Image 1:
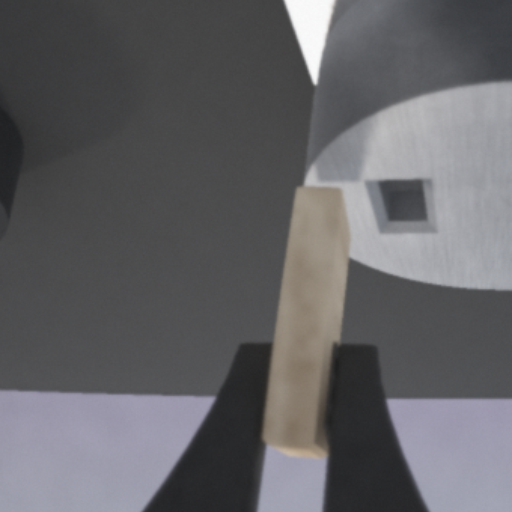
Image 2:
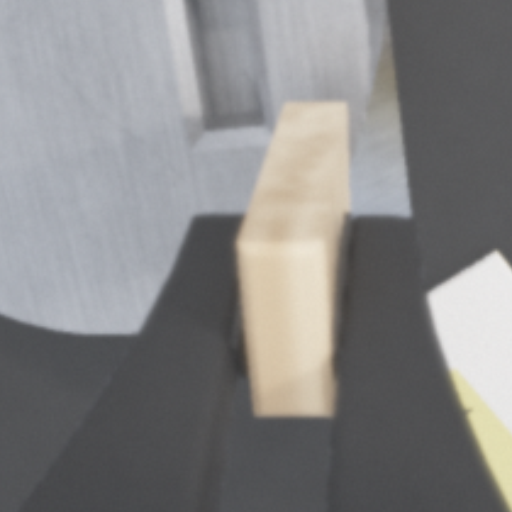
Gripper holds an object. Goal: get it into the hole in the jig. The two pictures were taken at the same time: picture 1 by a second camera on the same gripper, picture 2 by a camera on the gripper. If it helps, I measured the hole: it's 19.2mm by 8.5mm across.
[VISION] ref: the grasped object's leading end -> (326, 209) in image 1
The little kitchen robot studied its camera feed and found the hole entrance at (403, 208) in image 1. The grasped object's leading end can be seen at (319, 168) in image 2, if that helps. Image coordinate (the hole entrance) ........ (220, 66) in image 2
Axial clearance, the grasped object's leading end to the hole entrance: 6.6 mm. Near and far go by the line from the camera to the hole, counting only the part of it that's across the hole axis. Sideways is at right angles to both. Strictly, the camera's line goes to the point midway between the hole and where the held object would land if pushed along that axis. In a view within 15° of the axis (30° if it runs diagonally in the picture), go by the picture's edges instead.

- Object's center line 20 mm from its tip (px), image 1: (312, 316)
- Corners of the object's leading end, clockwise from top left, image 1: (303, 185), (338, 187), (346, 229), (315, 228)
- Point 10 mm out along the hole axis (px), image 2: (203, 88)
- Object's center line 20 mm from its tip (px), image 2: (306, 233)
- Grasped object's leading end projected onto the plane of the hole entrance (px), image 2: (324, 150)
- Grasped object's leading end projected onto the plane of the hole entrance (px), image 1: (329, 177)

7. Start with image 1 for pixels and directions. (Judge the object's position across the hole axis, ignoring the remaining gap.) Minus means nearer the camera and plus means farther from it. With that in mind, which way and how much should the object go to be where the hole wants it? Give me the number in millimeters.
+10.8 mm

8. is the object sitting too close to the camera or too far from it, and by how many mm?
too close to the camera, 10.8 mm

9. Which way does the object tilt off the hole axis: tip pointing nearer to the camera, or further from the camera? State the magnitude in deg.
0.7° nearer

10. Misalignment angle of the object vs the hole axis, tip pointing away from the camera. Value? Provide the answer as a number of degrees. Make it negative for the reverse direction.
-0.7

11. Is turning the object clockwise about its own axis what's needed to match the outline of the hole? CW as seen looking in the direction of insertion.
No

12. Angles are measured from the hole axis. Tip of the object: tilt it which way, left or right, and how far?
2.7° to the left

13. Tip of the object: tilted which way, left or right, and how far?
2.7° to the right

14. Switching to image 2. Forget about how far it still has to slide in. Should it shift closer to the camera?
Yes
